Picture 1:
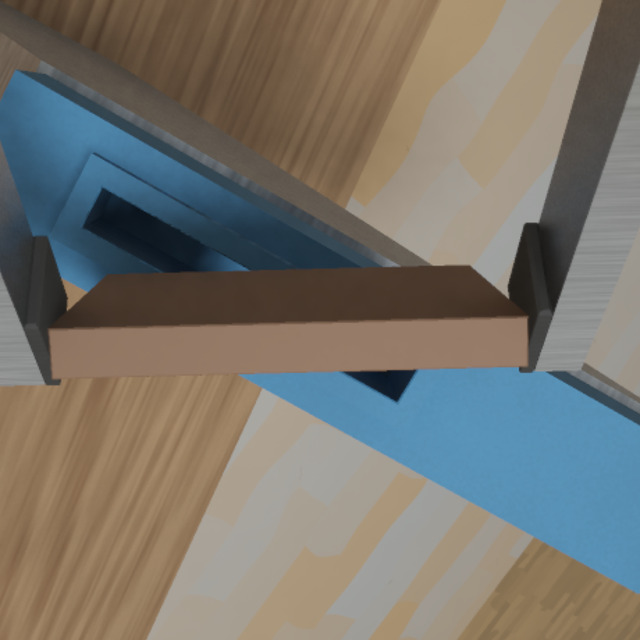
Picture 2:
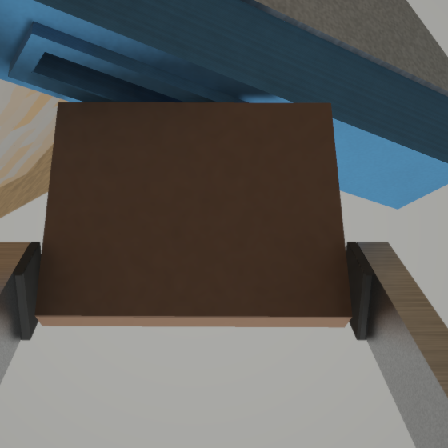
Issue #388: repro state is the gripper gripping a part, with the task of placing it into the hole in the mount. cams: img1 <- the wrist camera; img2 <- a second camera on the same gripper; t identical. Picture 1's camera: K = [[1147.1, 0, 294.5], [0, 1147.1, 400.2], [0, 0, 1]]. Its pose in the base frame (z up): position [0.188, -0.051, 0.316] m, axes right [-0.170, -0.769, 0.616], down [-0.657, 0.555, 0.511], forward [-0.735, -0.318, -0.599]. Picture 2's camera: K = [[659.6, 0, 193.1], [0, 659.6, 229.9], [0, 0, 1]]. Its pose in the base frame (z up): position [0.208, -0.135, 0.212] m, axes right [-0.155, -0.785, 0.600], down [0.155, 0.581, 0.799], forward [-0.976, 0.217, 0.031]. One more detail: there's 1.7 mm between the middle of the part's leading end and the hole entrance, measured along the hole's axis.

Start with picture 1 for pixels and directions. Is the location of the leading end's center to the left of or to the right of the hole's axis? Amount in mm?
right, 5.8 mm
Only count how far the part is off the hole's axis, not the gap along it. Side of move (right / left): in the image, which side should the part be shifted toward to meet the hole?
Left
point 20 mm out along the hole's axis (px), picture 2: [165, 188]
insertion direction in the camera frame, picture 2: [0.00, -0.91, 0.42]
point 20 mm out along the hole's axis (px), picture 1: [249, 319]
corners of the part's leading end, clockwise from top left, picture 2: [58, 101], [330, 102], [325, 119], [63, 118]
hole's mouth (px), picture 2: [167, 108]
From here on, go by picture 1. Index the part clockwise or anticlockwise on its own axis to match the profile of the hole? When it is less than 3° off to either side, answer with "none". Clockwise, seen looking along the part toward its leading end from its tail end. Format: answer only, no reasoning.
clockwise
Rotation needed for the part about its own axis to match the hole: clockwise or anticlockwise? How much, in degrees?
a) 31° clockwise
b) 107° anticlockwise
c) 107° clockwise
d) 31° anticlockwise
a
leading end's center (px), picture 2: [194, 110]
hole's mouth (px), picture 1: [253, 297]
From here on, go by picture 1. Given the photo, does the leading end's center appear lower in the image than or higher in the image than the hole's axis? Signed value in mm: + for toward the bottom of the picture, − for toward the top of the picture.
-1.7
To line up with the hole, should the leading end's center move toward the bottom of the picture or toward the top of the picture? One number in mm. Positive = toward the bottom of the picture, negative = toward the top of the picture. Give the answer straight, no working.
1.7
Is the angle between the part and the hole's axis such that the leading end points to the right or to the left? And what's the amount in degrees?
0°
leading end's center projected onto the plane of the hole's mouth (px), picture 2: [194, 103]
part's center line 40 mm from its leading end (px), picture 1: [289, 336]
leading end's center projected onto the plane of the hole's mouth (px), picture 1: [288, 287]
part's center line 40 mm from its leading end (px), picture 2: [193, 284]
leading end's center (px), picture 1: [288, 288]
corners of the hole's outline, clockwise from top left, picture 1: [102, 187], [419, 365], [397, 402], [81, 227]
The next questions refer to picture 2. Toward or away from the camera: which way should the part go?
Away from the camera
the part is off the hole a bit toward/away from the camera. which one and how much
toward, 1.7 mm
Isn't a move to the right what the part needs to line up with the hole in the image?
No
